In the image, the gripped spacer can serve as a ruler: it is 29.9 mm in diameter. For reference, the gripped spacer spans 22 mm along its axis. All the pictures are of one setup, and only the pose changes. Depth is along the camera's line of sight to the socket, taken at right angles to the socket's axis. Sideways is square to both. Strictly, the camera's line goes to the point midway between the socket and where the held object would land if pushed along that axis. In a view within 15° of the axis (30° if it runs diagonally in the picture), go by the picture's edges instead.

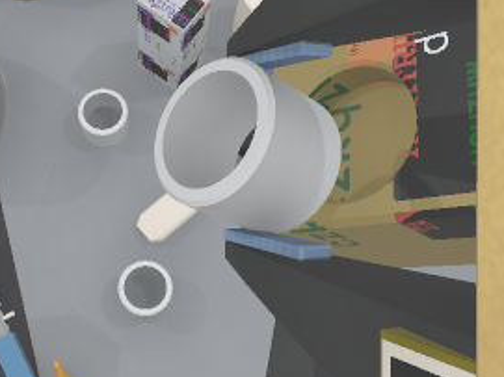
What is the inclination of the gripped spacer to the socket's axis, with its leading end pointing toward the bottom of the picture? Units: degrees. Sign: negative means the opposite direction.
+0.2

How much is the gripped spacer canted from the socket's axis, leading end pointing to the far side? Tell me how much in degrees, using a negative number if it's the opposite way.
-0.1
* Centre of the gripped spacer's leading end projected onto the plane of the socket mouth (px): (339, 194)
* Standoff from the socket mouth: 24.0 mm

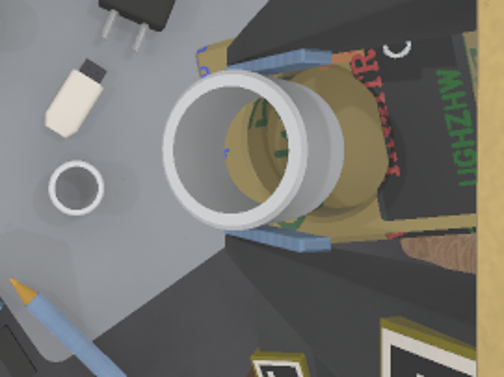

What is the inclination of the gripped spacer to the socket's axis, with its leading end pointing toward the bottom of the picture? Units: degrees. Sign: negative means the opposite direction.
+6.4

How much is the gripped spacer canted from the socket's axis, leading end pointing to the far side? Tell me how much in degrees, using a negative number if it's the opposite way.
+7.0
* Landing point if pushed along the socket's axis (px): (296, 143)
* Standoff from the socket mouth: 10.9 mm

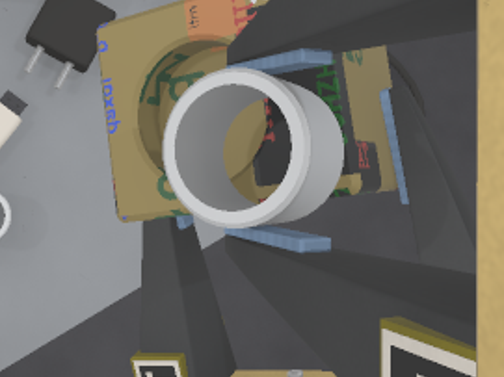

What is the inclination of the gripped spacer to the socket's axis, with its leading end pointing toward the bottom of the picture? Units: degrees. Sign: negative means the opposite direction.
+1.2

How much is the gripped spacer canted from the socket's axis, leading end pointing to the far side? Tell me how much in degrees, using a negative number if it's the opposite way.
+0.6
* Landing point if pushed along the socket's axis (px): (276, 152)
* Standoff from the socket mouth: 1.7 mm

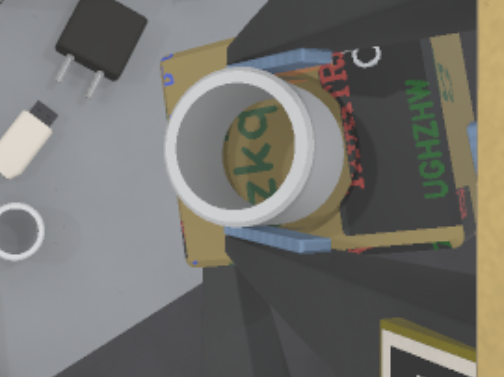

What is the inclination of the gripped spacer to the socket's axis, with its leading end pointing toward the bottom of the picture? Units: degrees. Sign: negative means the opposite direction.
+3.7

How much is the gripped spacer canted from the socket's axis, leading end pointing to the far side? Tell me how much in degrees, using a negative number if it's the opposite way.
+3.1
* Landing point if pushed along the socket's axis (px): (275, 153)
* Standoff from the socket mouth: 1.4 mm
